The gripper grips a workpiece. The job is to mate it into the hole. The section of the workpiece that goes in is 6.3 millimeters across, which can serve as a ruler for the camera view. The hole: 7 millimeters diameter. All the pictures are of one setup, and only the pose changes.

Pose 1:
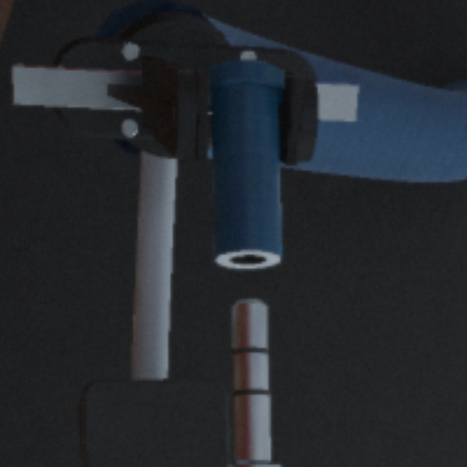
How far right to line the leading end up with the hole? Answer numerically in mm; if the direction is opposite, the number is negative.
0
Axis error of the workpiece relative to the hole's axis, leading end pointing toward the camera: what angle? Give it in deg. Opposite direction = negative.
0
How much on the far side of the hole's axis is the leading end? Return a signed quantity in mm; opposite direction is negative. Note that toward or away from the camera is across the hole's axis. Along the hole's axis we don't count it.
0
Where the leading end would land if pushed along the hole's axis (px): (248, 259)
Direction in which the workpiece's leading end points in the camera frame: [-0.03, -0.99, 0.13]

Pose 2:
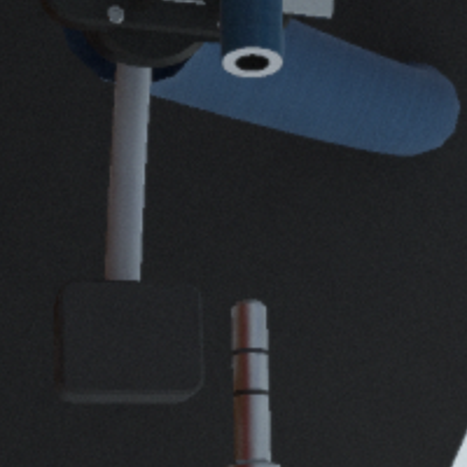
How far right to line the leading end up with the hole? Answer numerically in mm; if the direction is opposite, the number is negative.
2
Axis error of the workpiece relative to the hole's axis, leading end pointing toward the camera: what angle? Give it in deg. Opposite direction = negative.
0
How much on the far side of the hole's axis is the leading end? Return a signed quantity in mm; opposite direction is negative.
-4
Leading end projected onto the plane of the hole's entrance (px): (242, 52)
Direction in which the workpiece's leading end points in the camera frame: [-0.03, -0.99, 0.16]

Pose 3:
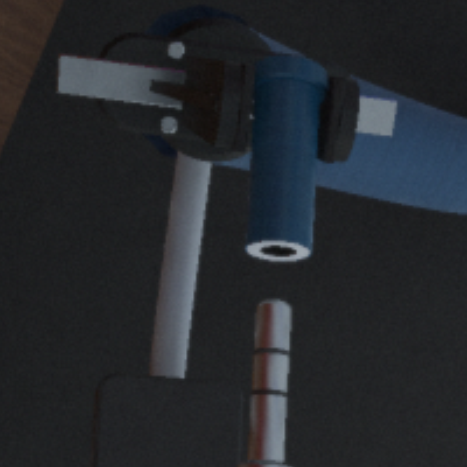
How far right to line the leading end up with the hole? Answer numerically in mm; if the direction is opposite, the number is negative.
0
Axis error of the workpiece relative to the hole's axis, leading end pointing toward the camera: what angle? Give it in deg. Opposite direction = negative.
1
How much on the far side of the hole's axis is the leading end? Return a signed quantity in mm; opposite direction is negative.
-1
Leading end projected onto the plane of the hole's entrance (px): (277, 248)
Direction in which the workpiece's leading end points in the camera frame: [0.05, -0.99, 0.15]

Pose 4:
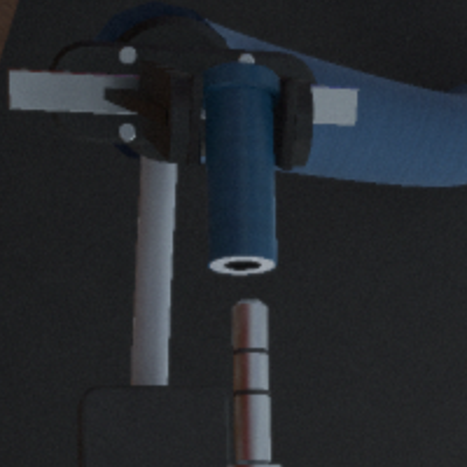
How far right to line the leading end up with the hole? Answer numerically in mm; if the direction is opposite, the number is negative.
-1
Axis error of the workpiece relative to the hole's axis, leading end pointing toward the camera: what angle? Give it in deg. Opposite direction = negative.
0
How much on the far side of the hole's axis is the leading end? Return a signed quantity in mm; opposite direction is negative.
3
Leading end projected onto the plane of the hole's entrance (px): (248, 269)
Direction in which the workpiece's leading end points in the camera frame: [-0.03, -0.99, 0.15]

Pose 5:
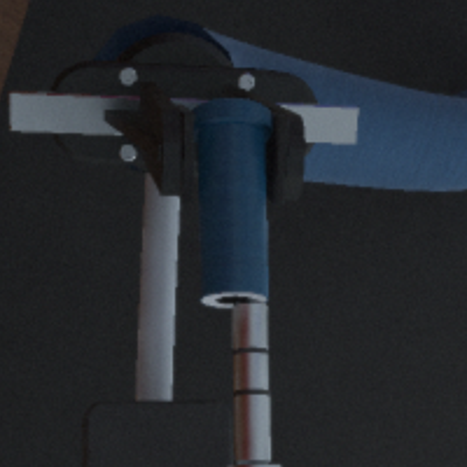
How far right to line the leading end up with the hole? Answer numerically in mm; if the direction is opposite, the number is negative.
-3
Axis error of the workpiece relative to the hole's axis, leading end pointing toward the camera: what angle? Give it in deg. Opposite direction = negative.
0
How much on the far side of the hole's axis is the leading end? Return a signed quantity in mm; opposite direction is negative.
1
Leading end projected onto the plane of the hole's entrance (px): (249, 301)
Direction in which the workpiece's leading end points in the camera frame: [-0.03, -0.99, 0.13]

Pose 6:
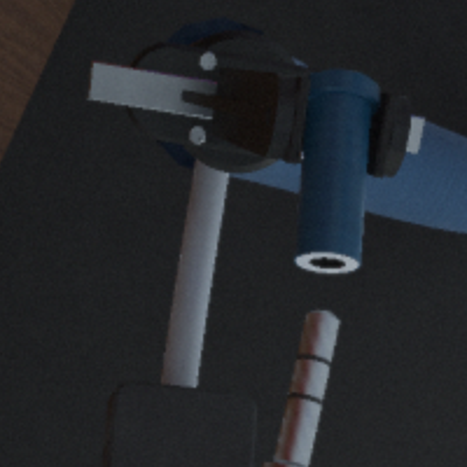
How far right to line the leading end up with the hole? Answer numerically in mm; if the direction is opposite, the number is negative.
0
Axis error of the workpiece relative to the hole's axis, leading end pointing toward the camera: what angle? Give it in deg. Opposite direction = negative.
-3
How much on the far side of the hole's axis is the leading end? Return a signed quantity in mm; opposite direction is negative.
2
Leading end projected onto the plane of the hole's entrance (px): (327, 266)
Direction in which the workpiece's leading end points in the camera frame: [0.22, -0.95, 0.22]

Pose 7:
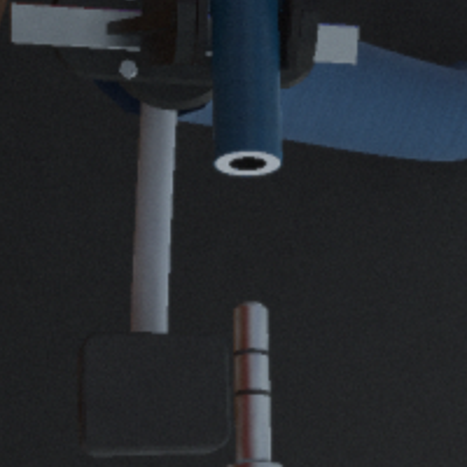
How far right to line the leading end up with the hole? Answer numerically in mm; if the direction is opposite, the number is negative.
0
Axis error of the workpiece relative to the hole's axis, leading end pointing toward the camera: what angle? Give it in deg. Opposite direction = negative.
-3
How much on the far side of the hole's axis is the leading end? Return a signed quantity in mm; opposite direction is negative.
8
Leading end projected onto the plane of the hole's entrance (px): (247, 178)
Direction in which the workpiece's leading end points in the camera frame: [-0.03, -0.98, 0.20]

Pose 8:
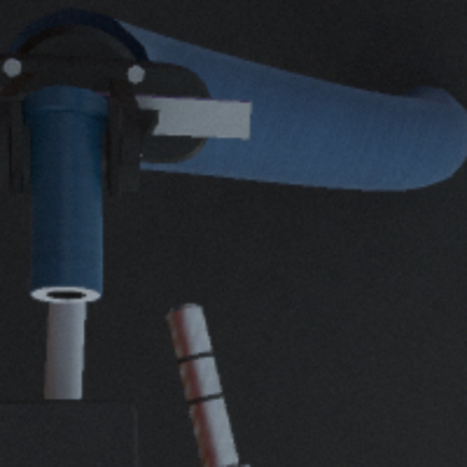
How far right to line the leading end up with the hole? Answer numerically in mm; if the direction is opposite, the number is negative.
-20
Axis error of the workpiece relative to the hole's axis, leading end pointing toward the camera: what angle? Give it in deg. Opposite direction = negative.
4
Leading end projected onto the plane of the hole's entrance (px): (182, 294)
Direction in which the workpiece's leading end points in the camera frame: [-0.23, -0.97, 0.04]
